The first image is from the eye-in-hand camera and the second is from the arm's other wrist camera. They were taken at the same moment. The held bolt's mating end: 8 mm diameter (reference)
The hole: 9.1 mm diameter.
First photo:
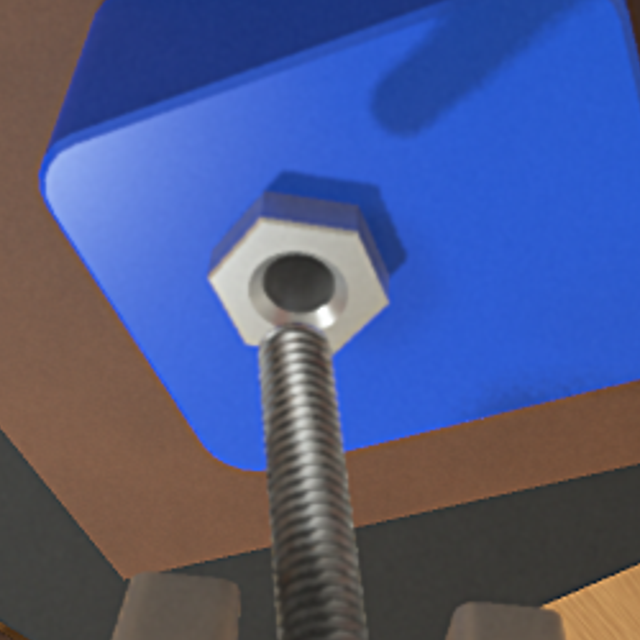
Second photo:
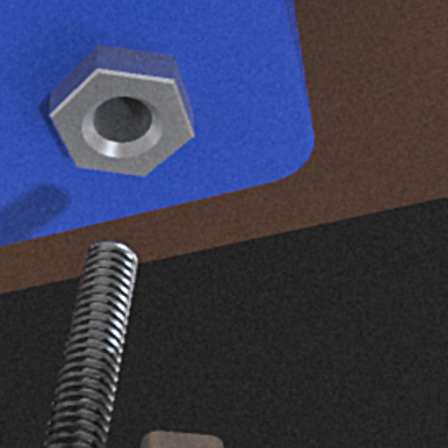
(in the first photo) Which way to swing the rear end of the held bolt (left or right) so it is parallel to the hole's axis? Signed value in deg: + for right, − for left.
-8
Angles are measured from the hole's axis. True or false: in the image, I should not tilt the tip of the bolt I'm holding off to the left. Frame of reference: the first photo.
True
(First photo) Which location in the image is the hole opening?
[298, 292]
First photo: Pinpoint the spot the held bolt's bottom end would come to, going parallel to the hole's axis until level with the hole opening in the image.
[305, 240]
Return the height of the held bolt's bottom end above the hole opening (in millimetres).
19.2 mm
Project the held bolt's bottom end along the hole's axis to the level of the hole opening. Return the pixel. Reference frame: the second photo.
[113, 164]
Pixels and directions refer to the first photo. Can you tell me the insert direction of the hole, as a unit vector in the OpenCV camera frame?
[0.05, -0.75, 0.66]
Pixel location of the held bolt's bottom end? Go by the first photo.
[294, 348]
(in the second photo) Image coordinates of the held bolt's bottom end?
[111, 257]
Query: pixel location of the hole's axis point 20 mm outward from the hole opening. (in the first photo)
[286, 405]
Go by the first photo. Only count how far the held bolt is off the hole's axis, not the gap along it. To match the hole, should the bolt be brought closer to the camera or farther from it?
Farther
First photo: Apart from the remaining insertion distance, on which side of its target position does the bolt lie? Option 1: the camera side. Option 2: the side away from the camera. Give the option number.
1
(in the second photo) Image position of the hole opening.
[122, 127]
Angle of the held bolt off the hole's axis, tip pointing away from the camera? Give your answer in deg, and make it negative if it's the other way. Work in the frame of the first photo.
-1
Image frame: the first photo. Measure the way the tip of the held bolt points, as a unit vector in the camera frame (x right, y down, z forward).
[-0.09, -0.77, 0.63]
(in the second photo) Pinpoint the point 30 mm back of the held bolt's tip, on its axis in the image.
[77, 430]
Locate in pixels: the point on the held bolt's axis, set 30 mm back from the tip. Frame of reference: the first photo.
[316, 570]
